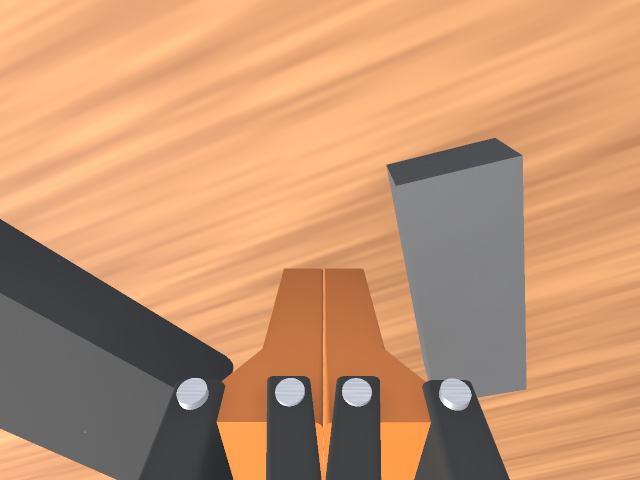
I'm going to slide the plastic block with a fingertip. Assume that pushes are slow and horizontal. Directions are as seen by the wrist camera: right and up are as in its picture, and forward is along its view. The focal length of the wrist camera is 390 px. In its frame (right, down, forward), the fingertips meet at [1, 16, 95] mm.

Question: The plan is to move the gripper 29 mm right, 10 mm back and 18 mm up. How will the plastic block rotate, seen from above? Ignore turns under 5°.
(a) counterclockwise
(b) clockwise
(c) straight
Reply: b

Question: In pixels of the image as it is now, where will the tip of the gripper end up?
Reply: [456, 228]

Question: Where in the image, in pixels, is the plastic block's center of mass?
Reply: [462, 286]
